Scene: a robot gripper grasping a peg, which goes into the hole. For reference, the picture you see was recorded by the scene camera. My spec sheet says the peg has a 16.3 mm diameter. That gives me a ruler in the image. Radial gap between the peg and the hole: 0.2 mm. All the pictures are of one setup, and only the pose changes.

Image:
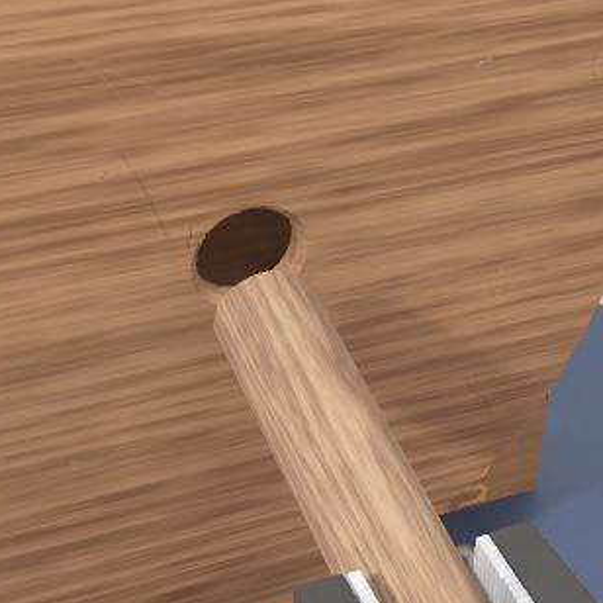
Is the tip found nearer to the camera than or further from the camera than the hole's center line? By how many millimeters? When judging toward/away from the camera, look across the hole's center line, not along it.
Further, 1.1 mm

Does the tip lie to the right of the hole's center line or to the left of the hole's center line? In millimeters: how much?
Left, 2.4 mm

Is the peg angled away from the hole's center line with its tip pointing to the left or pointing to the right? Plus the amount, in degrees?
Right, 2°

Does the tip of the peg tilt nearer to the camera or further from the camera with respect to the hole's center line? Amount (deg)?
Nearer, 2°

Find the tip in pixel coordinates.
(265, 312)

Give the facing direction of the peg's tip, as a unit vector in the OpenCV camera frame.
[-0.44, -0.57, 0.69]

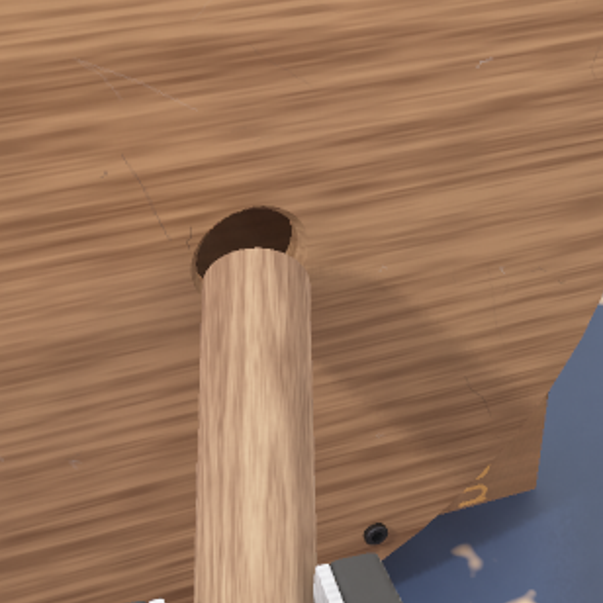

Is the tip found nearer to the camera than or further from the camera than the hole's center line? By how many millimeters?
Nearer, 1.5 mm

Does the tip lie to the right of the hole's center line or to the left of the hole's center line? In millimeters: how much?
Left, 1.4 mm

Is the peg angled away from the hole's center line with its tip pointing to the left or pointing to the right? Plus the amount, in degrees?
Right, 21°

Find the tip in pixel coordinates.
(256, 285)

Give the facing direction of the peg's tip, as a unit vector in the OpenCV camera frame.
[-0.12, -0.67, 0.73]

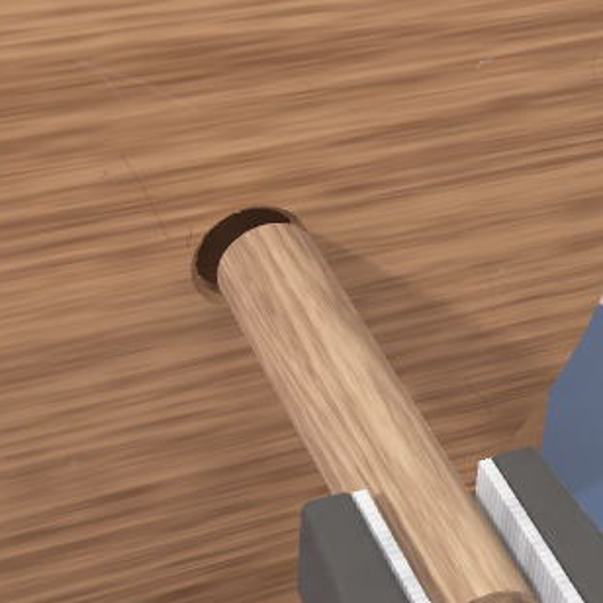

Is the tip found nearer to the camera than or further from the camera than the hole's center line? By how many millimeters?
Further, 1.9 mm

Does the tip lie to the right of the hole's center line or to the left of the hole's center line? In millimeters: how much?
Right, 1.5 mm

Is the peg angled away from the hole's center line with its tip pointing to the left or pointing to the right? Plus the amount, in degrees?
Right, 1°

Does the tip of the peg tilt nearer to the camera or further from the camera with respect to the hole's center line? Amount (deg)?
0°

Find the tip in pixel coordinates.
(267, 265)

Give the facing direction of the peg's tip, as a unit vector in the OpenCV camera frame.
[-0.45, -0.53, 0.72]

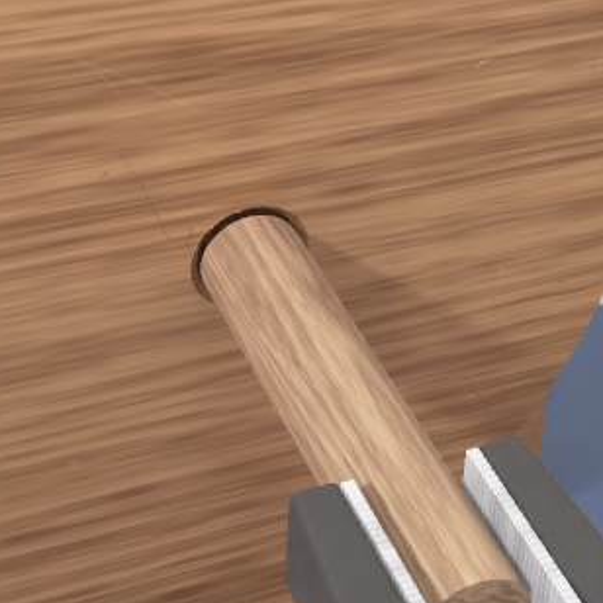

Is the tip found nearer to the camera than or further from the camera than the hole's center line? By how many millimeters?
Further, 0.1 mm

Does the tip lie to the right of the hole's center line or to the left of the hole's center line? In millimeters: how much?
0.0 mm

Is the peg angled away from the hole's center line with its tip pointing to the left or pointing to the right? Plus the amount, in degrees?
0°

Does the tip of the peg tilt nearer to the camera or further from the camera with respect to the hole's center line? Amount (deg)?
0°

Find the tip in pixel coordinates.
(250, 258)

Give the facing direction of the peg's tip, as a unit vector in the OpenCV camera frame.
[-0.47, -0.53, 0.71]

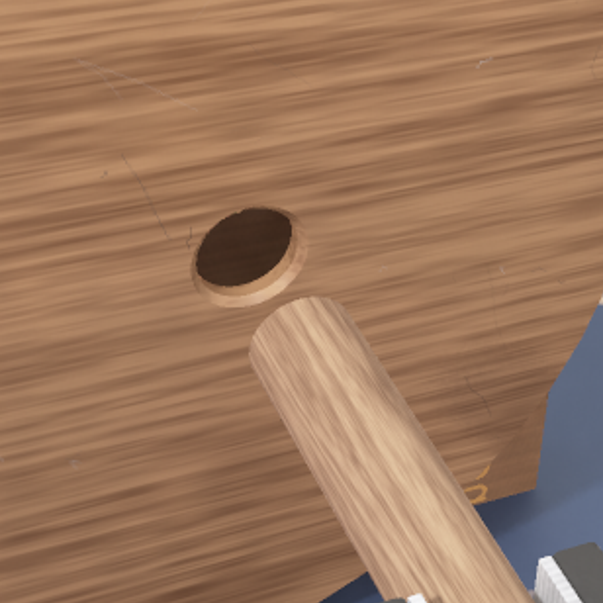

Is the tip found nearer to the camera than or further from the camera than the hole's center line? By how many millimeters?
0.0 mm

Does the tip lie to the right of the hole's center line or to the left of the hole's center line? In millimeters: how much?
0.0 mm

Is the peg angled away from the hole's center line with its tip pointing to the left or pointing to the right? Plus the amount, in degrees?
0°

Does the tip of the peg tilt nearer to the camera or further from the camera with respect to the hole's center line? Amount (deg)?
0°

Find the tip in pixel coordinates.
(301, 341)

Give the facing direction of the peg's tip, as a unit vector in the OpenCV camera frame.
[-0.47, -0.53, 0.71]

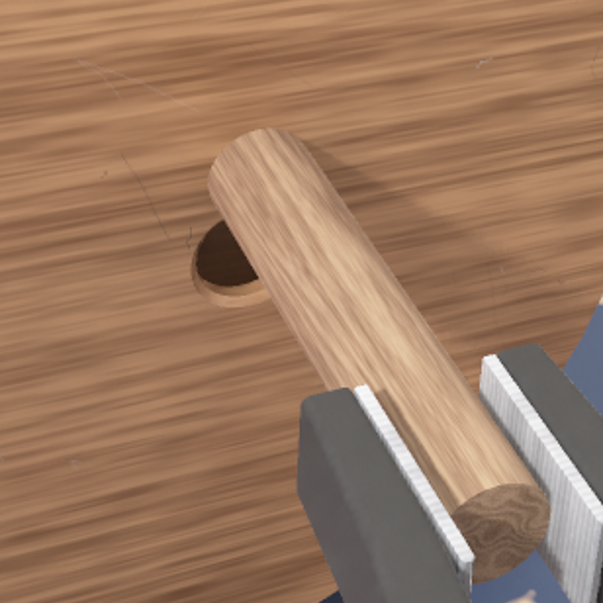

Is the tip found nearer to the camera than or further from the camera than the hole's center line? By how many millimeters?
Nearer, 13.6 mm

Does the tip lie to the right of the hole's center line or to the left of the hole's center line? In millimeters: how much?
Right, 7.9 mm

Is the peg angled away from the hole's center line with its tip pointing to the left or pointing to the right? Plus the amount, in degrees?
0°

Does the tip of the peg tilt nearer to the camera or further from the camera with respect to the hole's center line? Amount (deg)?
0°

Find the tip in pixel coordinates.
(259, 173)

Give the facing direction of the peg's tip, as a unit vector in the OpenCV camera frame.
[-0.47, -0.53, 0.71]

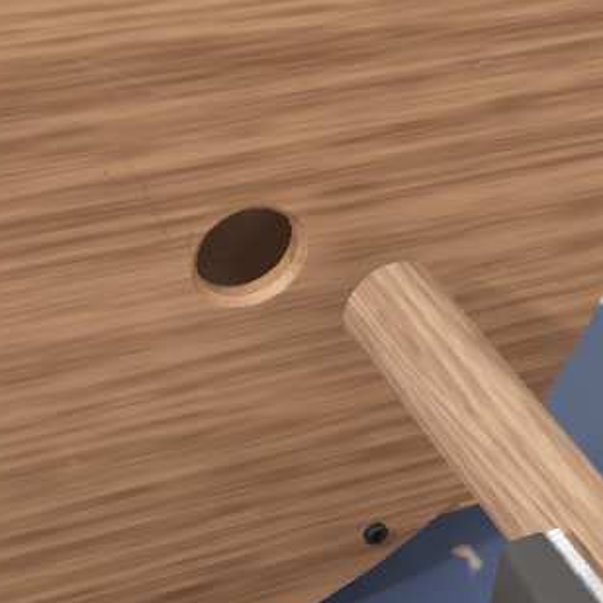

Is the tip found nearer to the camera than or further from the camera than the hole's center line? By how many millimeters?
Further, 16.0 mm

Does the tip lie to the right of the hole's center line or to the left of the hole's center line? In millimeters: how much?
Right, 14.5 mm

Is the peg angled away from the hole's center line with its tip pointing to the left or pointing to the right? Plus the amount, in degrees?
Left, 4°

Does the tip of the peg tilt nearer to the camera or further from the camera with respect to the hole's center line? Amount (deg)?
Nearer, 4°

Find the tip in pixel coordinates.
(389, 302)

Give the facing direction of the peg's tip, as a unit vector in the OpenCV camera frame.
[-0.54, -0.54, 0.65]

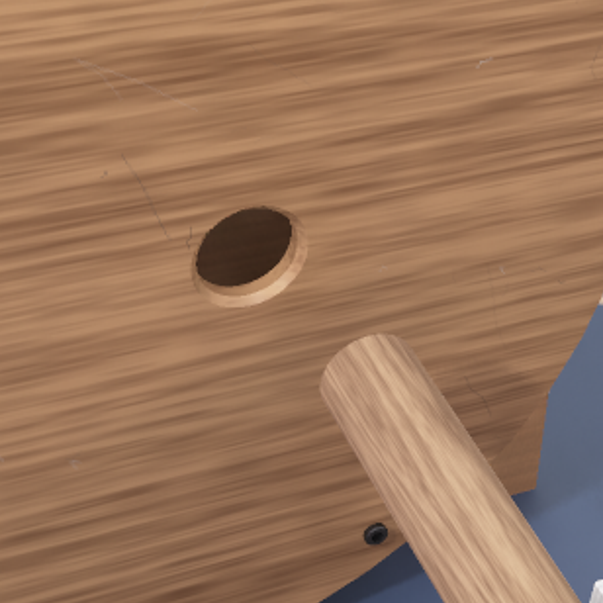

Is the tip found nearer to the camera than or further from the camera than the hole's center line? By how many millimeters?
Further, 23.2 mm

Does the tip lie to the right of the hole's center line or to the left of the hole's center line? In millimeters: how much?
Right, 5.9 mm

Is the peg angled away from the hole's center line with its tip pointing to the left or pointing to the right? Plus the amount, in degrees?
0°

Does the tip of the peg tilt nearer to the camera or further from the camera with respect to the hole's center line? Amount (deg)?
0°

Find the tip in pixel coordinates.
(367, 375)

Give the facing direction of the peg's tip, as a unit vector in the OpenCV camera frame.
[-0.47, -0.53, 0.71]
